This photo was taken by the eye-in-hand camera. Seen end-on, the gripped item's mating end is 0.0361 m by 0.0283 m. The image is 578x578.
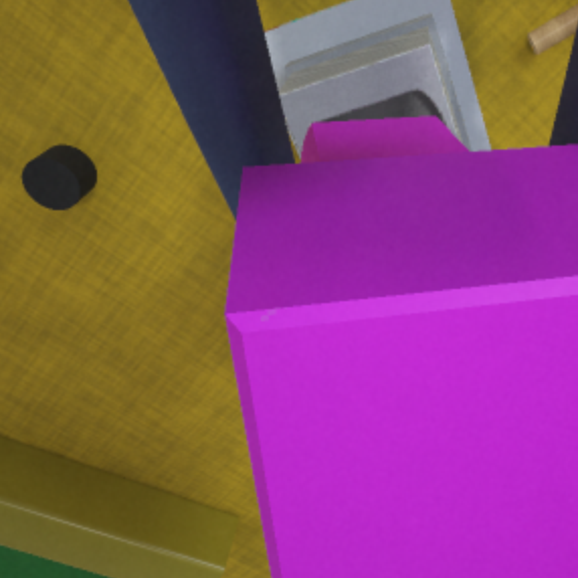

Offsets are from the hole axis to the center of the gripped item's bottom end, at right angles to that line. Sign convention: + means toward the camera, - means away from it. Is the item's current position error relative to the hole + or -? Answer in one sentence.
The error is +.

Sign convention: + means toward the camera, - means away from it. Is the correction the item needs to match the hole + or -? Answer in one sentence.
The correction is -.

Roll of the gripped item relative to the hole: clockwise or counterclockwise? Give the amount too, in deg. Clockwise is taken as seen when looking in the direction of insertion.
Clockwise, 18 degrees

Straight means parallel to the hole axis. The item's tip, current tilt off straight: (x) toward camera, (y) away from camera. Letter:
y

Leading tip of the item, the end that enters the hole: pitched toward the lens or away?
Away

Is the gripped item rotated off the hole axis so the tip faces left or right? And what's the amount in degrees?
Left, 11 degrees

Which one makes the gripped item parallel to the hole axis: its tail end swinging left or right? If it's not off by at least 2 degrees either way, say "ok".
Left
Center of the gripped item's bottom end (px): (376, 161)
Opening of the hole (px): (378, 147)
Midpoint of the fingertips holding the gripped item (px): (419, 285)
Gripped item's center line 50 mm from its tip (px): (418, 248)
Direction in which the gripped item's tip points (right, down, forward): [-0.20, -0.46, 0.86]
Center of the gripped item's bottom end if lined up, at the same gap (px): (373, 178)
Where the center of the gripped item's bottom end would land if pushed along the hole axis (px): (381, 131)
